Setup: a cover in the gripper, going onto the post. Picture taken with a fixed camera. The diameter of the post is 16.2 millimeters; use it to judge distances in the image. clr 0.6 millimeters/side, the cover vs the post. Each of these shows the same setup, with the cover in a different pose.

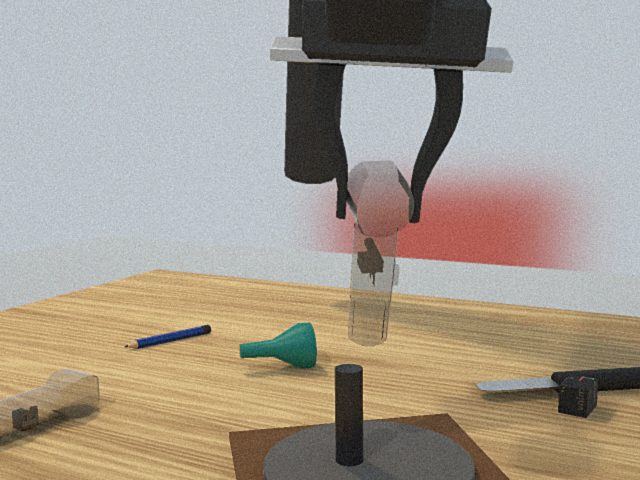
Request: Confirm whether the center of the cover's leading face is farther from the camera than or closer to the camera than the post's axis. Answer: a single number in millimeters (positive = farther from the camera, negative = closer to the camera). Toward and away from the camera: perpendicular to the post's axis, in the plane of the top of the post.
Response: +2.8
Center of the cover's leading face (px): (367, 335)
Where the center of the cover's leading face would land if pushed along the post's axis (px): (367, 366)

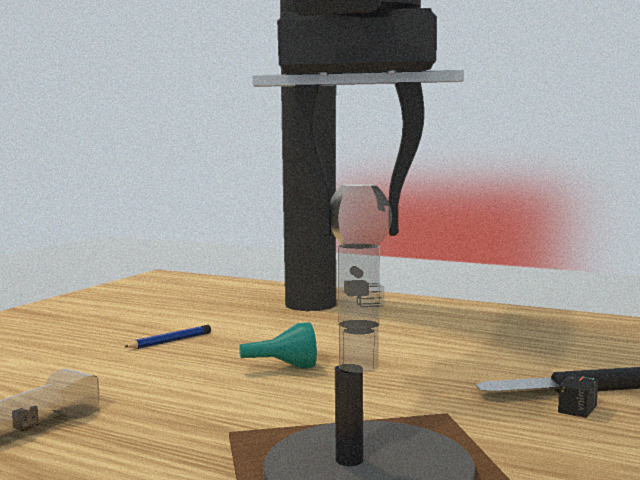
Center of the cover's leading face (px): (358, 367)
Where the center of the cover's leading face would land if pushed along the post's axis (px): (358, 368)

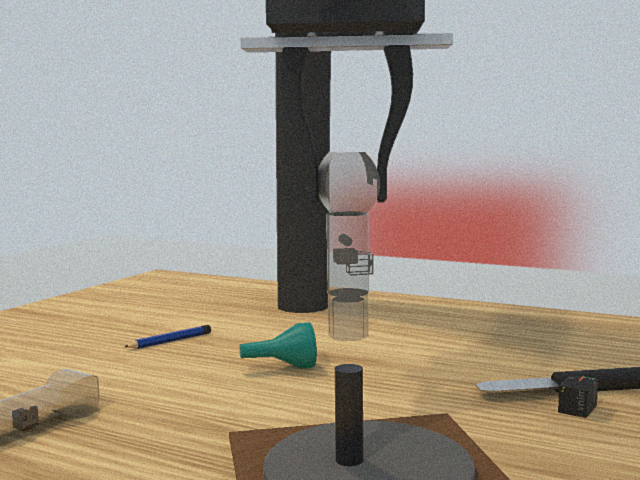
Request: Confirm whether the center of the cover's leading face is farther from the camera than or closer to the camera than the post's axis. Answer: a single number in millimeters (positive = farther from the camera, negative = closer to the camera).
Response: 0.0
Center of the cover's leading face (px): (348, 335)
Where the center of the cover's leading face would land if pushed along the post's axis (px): (348, 368)

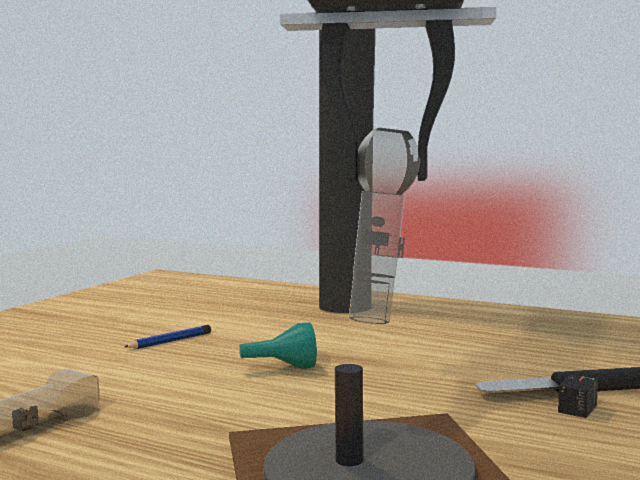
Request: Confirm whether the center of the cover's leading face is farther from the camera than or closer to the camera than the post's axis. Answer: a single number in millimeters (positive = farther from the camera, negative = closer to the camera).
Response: -13.1
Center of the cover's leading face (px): (369, 320)
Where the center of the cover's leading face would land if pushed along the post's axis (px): (369, 375)

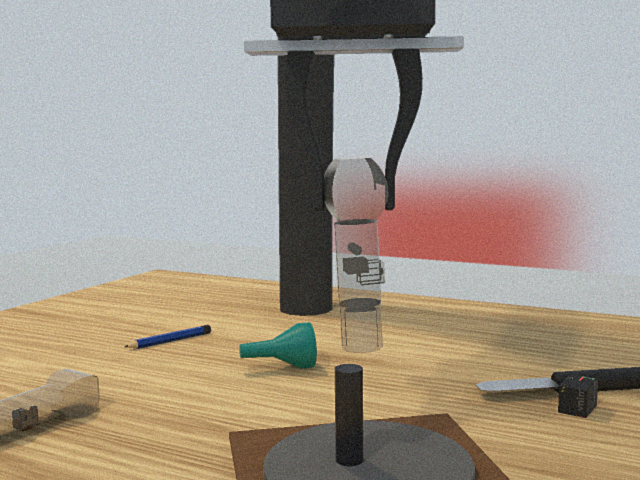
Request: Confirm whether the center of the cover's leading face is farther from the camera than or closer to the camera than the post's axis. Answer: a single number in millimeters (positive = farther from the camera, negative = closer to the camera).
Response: -12.4
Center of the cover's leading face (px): (362, 347)
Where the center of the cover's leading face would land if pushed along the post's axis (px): (362, 375)

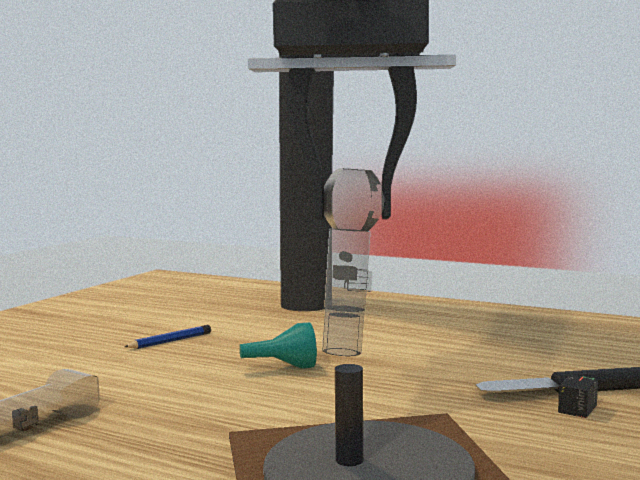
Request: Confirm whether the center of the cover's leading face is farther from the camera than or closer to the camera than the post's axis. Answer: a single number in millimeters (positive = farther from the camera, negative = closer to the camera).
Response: +0.3
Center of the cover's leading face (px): (341, 352)
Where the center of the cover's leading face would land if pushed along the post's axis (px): (342, 368)

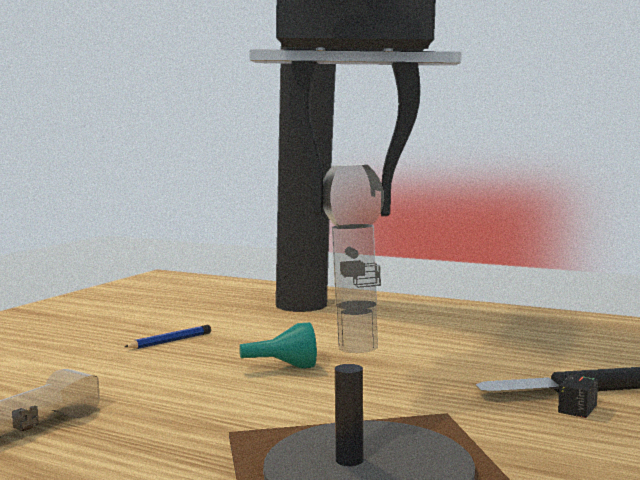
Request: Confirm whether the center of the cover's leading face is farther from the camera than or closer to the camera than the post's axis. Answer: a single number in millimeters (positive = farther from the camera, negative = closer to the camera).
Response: +0.9
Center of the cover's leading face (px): (358, 347)
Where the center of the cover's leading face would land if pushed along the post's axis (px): (358, 367)

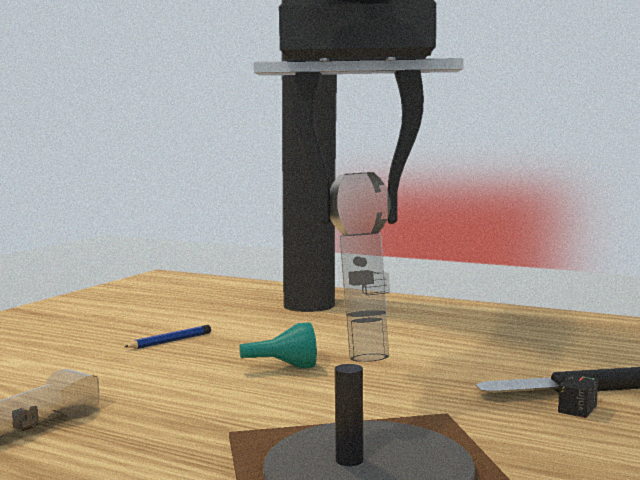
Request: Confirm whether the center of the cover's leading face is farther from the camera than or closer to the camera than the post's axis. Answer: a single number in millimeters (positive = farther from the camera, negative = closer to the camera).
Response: -3.4
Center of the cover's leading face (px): (369, 357)
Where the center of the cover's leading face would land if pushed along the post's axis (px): (369, 370)
